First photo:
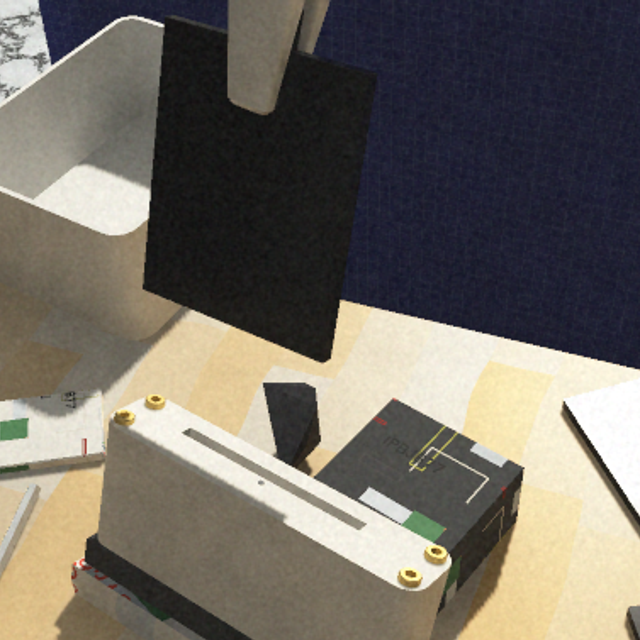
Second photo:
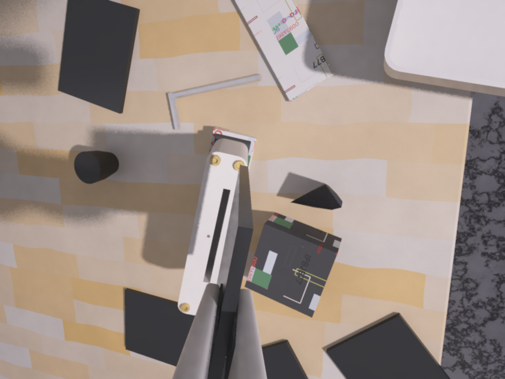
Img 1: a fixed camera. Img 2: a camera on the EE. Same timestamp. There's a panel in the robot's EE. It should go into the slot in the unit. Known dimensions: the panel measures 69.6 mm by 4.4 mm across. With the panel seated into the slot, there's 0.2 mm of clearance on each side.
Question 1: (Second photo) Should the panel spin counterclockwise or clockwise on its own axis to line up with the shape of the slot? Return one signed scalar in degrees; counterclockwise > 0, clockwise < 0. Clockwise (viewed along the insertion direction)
-2
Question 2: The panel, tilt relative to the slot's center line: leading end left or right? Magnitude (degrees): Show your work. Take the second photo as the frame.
Leading end at (231, 227)
50 mm back along its center line: (228, 273)
If it were straight, that would be at (225, 277)
The difference has a component of 2.1 px right
At about 2.46 px/mm, that's 2.1 / 2.46 = 0.9 mm
Its tail end leans asin(0.9 / 50) = 1° that way, so its leading end points left
Final answer: 1° left
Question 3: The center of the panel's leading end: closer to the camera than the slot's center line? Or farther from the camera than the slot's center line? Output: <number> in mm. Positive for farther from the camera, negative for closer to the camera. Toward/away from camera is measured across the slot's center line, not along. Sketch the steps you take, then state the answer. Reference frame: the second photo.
The second photo: leading end at (231, 227), slot at (216, 237)
The first photo: leading end at (233, 323), slot at (270, 476)
Let g be the gap along the axis, d the offset away from the second photo's camera, and s the offset to the right in the second photo
s ≈ 8.0 mm
In the second photo it looks -6.9 mm out along the axis: 0.44 g + 0.9 d - 0.03 s = -6.9
In the first photo it looks 44.9 mm out along the axis: 0.83 g - 0.26 d + 0.49 s = 44.9
Solving: g = 40.8 mm, d = -27.3 mm
Final answer: -27.3
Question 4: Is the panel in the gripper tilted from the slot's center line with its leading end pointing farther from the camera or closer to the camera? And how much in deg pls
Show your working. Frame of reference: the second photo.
If it were straight, the panel would be seen about 24° from end-on
It's seen about 22° from end-on
Its tail end leans 24 - 22 = 2° closer to the camera, so its leading end points farther from the camera
Final answer: 2° farther
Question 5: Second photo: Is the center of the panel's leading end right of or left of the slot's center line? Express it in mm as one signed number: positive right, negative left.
8.0
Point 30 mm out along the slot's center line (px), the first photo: (286, 396)
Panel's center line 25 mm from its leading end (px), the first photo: (242, 249)
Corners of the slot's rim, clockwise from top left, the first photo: (181, 432), (190, 427), (367, 524), (358, 530)
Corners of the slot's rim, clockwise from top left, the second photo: (223, 188), (230, 190), (209, 283), (203, 281)
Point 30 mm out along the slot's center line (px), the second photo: (211, 259)
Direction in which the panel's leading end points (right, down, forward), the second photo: [-0.03, -0.27, 0.96]
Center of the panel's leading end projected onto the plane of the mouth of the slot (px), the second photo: (234, 202)
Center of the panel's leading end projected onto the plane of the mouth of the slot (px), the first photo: (216, 432)
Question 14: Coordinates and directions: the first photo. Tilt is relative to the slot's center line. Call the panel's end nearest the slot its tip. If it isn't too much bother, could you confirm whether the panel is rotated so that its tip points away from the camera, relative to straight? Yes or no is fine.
No
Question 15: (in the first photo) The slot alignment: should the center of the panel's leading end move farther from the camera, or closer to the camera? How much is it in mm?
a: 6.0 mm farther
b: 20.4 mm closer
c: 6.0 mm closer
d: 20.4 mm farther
b
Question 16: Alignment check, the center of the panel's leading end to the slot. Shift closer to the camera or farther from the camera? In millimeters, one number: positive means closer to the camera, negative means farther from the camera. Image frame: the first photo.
20.4
